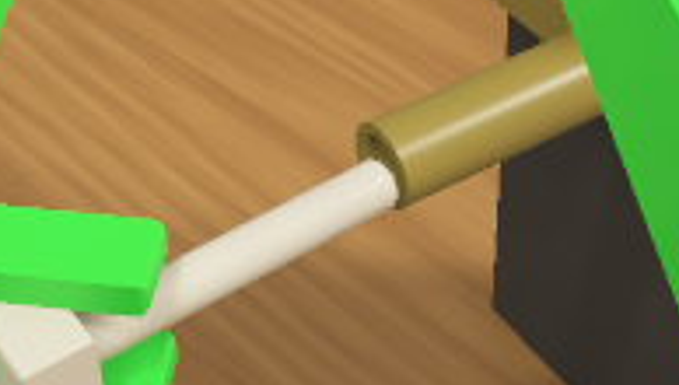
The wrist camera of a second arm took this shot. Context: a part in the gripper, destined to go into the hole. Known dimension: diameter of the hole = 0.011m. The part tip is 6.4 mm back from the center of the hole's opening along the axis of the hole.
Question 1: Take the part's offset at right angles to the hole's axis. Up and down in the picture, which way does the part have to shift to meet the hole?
Up
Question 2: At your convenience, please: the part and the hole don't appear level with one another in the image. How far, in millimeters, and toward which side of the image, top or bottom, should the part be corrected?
Toward the top, 2.7 mm
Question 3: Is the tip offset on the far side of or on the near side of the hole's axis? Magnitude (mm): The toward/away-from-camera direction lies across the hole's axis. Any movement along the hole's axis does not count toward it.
13.0 mm to the near side
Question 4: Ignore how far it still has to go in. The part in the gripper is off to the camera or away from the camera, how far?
To the camera, 13.0 mm.
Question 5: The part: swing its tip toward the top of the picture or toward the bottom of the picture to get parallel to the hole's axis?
down
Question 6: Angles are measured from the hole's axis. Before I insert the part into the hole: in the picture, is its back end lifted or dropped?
Dropped
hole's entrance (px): [381, 166]
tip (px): [385, 180]
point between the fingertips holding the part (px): [163, 325]
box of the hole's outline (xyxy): [364, 138, 397, 194]
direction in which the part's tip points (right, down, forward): [0.83, -0.36, 0.42]
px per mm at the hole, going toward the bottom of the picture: 5.4
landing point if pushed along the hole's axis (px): [414, 167]
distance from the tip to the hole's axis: 13.3 mm
